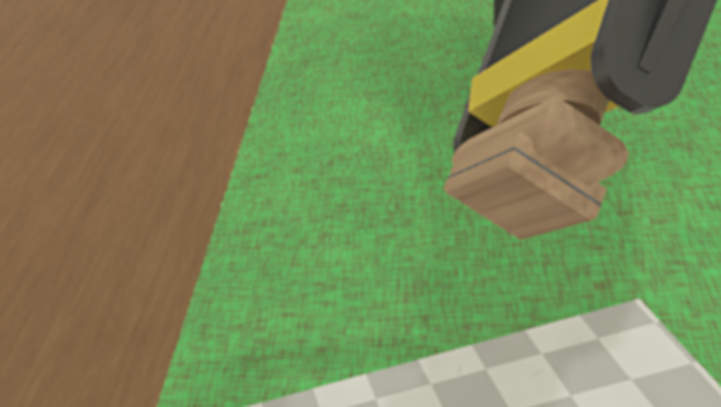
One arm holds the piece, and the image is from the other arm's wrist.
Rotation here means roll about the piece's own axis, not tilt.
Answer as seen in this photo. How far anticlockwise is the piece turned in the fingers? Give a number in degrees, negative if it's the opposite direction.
-3
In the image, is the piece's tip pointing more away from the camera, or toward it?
toward
